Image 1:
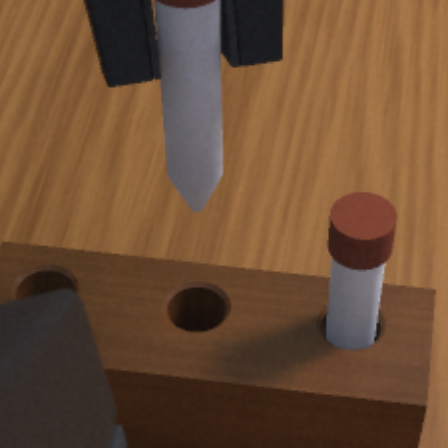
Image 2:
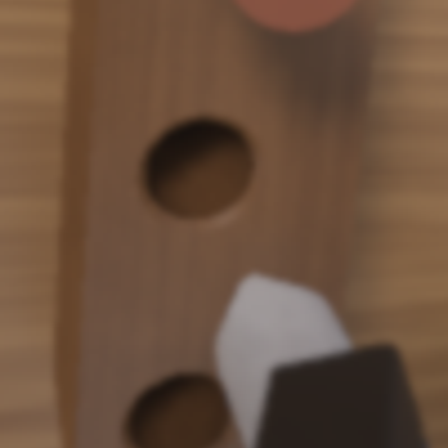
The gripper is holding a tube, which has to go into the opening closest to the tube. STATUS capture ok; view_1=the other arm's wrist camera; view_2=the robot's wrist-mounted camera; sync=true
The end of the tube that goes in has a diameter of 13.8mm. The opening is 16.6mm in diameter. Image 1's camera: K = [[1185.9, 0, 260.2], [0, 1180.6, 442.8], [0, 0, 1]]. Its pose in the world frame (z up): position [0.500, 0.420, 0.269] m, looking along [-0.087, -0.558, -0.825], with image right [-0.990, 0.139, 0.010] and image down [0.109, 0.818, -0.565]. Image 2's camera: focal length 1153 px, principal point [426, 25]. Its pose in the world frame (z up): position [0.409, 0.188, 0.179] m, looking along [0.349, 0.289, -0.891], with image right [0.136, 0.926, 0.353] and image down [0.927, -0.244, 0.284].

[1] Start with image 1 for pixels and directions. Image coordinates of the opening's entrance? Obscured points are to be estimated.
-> [196, 306]
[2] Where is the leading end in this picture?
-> [196, 206]
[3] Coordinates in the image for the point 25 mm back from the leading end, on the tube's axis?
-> [193, 129]
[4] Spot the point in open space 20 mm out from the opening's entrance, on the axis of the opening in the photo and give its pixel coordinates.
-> [194, 256]
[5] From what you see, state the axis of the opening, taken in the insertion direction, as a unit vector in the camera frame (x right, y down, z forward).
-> [-0.01, 0.56, 0.83]
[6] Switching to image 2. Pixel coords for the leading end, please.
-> [253, 288]
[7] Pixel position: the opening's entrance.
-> [201, 173]
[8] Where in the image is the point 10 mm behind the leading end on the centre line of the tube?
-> [272, 331]
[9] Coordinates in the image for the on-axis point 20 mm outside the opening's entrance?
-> [228, 232]
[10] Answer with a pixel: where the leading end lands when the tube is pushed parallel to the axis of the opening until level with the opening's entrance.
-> [198, 166]
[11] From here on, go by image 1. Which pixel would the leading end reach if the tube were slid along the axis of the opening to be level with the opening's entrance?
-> [201, 305]
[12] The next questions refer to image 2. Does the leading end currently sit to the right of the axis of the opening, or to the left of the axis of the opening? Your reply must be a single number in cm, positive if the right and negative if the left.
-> 0.00
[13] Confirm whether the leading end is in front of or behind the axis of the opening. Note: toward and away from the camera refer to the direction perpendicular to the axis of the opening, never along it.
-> In front
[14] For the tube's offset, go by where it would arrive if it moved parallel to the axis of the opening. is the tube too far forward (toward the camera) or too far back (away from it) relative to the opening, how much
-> too far forward, 1.4 mm
